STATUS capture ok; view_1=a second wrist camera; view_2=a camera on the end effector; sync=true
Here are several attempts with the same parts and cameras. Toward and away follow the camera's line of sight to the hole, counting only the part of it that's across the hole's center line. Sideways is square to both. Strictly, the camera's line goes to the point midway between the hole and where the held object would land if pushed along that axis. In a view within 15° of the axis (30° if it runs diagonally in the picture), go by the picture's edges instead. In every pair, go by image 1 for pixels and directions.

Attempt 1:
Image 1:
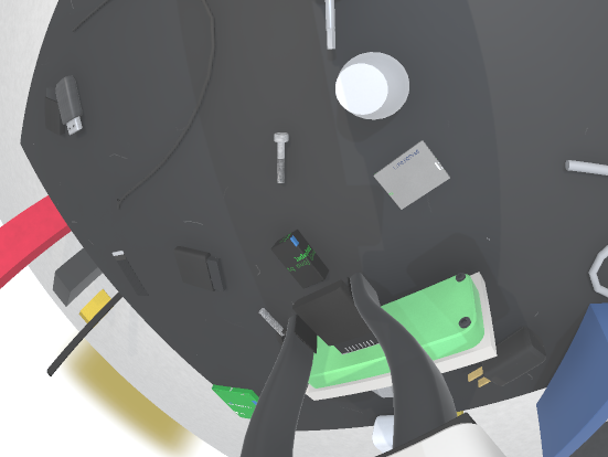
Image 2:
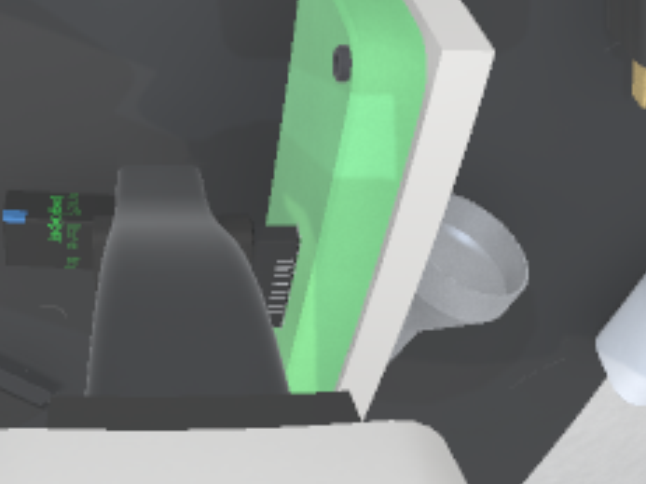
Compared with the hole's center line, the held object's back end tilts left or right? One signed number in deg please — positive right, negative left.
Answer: 0
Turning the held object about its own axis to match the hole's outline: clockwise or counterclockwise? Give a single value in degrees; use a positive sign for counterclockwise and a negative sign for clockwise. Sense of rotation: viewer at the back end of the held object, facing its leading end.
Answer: 0
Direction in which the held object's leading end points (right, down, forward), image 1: [0.59, 0.74, 0.33]
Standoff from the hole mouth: 0.2 mm

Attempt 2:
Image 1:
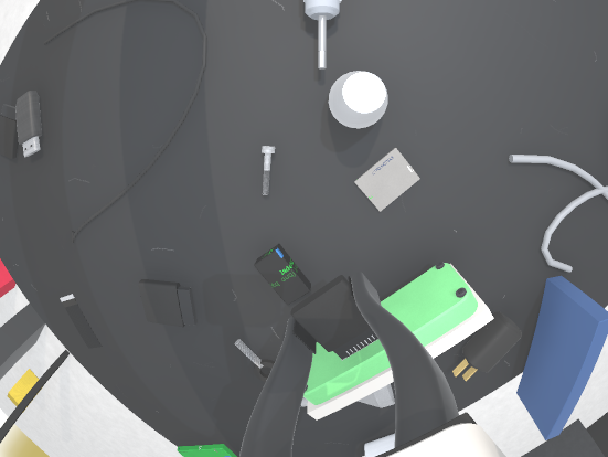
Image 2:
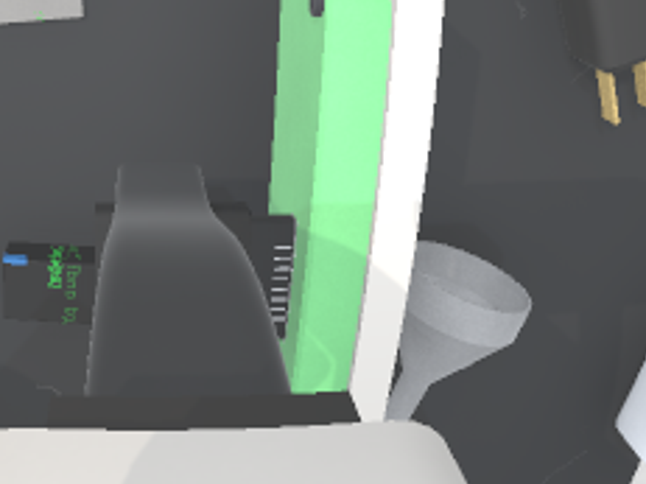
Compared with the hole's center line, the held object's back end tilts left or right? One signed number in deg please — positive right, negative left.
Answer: 0
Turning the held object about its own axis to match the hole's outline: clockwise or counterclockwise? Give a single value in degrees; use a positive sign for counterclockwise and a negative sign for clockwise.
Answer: -1
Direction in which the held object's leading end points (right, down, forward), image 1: [0.59, 0.74, 0.33]
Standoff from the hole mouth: 0.2 mm

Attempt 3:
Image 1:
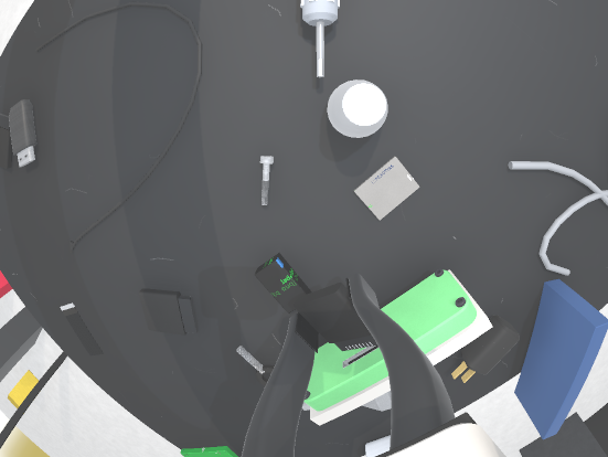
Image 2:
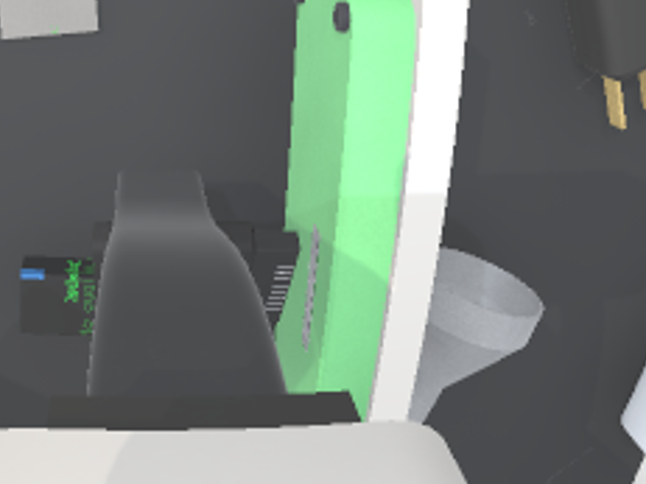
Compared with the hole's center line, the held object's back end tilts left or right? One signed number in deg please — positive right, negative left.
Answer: +1
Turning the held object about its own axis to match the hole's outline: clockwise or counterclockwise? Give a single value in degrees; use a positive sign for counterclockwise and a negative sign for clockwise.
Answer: +28
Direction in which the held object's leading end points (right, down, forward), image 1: [0.59, 0.74, 0.33]
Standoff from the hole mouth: 5.4 mm
